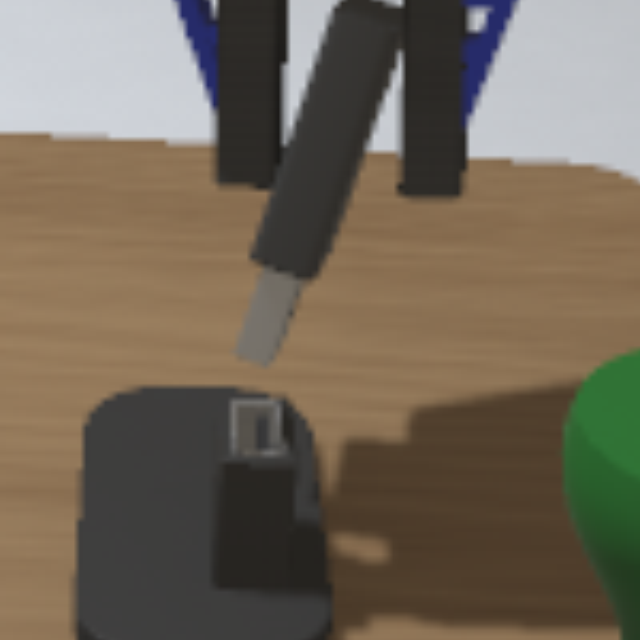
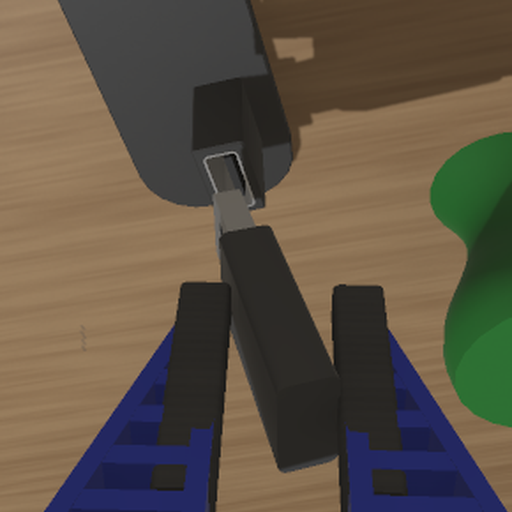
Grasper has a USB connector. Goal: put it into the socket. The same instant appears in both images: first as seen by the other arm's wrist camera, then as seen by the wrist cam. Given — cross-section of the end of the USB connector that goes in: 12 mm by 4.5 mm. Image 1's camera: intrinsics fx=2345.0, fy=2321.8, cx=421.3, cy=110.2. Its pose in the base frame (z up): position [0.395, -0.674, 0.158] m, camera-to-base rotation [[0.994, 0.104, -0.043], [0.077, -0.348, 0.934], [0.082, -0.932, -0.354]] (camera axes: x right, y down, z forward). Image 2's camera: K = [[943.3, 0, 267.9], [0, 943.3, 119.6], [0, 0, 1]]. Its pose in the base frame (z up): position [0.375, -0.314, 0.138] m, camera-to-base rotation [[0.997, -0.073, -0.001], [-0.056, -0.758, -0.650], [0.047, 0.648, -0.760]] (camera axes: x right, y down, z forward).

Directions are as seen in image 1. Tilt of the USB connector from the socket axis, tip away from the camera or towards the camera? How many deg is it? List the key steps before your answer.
If it were straight, the USB connector would be seen about 63° from end-on
It's seen about 70° from end-on
Its tail end leans 70 - 63 = 7° away from the camera, so its tip points towards the camera
Answer: Towards, 7°

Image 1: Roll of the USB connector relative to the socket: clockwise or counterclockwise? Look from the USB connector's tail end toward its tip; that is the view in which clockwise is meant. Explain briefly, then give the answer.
Across its tip, its midline runs from [241, 340] to [277, 353]
Matched to the socket, that would run from [241, 342] to [277, 351]
So it's rolled about 14° clockwise
Answer: Clockwise

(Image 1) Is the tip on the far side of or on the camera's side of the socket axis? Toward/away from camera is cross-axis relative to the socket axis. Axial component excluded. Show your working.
Image 1: tip at [259, 346], socket at [256, 427]
Image 2: tip at [227, 220], socket at [229, 181]
Let g be the gap along the axis, d the offset away from image 1's camera, and s the offset to the right in image 1
s ≈ -0.3 mm
In image 1 it looks 9.5 mm out along the axis: 0.88 g + 0.48 d = 9.5
In image 2 it looks 6.2 mm out along the axis: 0.7 g - 0.71 d - 0.13 s = 6.2
Solving: g = 10.1 mm, d = 1.3 mm
Answer: Far side

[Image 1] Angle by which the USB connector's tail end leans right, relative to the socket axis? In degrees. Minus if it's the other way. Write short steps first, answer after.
Tip at [259, 346]
30 mm back along its center line: [338, 116]
If it were straight, that would be at [274, 113]
The difference has a component of 64.0 px right
At about 8.72 px/mm, that's 64.0 / 8.72 = 7.3 mm
Its tail end leans asin(7.3 / 30) = 14° that way, so its tip points left
Answer: 14

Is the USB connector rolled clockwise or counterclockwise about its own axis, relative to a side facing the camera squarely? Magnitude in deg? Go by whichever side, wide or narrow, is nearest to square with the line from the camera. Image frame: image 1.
Unclear from this view: somewhere between 19° clockwise and 10° counterclockwise. A closer look or another angle would help.
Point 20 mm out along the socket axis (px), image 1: [266, 276]
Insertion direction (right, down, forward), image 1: [-0.08, 0.93, 0.35]
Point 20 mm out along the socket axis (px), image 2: [231, 271]
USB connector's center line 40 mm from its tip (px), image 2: [300, 406]
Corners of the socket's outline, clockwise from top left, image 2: [204, 158], [234, 152], [253, 204], [224, 209]
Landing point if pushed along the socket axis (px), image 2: [226, 176]
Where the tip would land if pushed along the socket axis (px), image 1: [254, 421]
